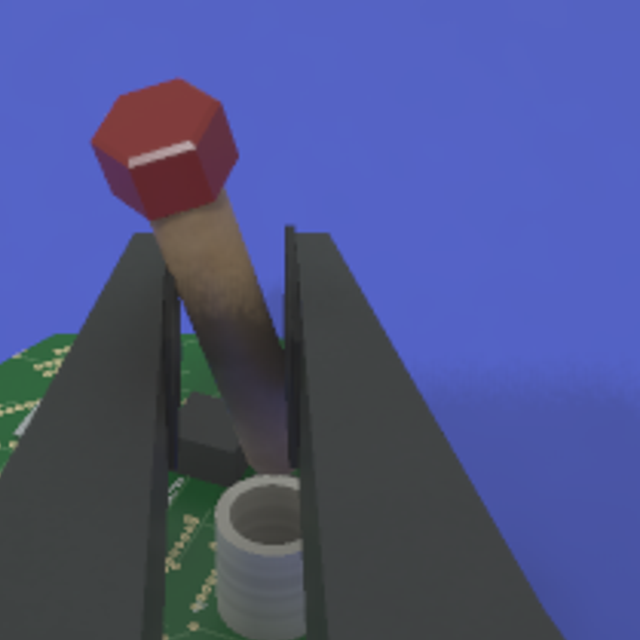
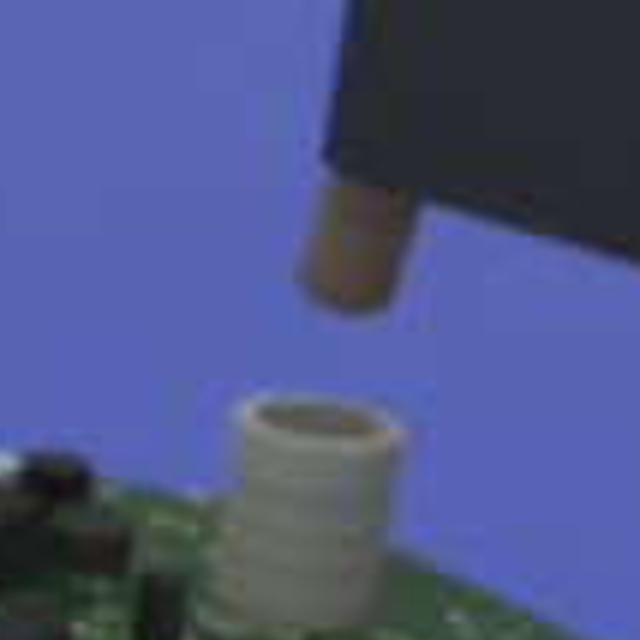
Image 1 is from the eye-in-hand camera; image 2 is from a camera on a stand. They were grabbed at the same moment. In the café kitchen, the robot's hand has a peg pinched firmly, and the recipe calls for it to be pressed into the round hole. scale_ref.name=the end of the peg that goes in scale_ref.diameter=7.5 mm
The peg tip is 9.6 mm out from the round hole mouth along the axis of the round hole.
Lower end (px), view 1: (281, 449)
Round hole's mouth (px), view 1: (272, 514)
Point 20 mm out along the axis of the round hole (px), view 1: (274, 373)
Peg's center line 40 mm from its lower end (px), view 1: (173, 168)
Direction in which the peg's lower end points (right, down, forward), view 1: [0.23, 0.66, 0.72]
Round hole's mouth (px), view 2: (319, 421)
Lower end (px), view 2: (341, 290)
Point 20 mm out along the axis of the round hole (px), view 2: (363, 149)
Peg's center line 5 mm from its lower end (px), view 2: (360, 231)
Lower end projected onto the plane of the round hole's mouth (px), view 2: (321, 418)
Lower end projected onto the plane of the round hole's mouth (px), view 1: (279, 514)

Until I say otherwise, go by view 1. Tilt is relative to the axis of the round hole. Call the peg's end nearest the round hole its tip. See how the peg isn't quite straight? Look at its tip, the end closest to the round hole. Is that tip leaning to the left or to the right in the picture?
Right

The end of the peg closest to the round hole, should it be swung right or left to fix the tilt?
It should be swung left.

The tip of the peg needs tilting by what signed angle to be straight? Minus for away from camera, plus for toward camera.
+9°

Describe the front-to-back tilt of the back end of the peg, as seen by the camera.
Leaning toward the camera

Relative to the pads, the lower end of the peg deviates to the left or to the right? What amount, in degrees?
Right, 15°
